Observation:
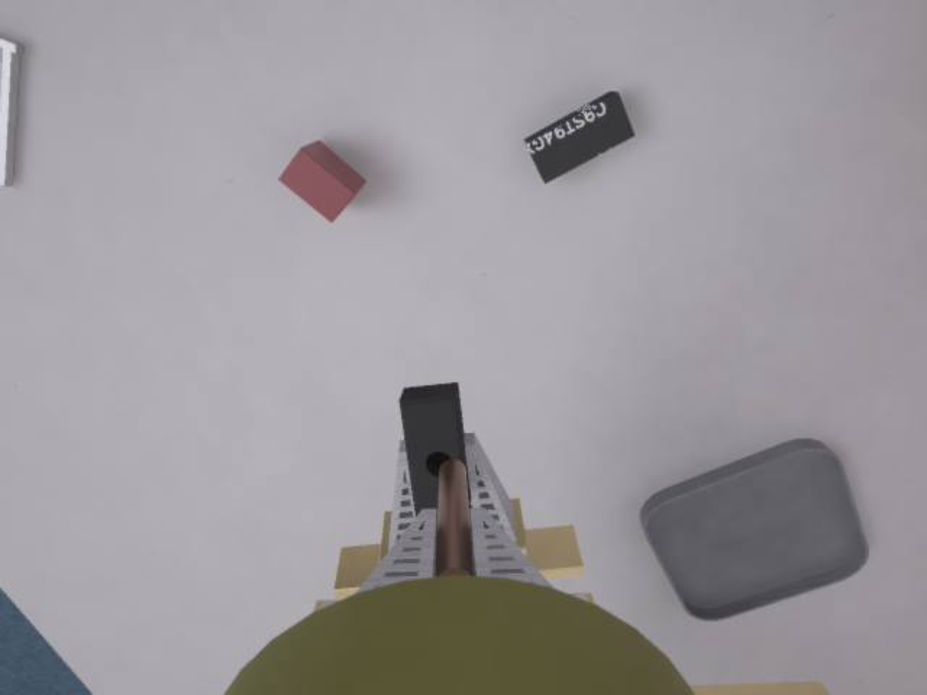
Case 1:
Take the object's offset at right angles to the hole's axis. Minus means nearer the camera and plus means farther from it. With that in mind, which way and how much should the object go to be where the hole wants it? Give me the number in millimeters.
+3.2 mm
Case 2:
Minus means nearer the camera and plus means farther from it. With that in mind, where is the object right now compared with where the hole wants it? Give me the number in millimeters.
-3.2 mm
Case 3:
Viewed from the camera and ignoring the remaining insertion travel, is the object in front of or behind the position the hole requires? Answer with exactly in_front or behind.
in_front
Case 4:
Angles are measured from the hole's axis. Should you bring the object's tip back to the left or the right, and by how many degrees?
The right, 2°
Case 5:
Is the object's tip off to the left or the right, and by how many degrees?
The left, 2°
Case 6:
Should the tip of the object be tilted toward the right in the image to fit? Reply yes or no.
yes
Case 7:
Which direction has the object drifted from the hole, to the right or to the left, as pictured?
It has drifted to the right.
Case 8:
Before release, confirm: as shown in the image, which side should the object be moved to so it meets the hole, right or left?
Left
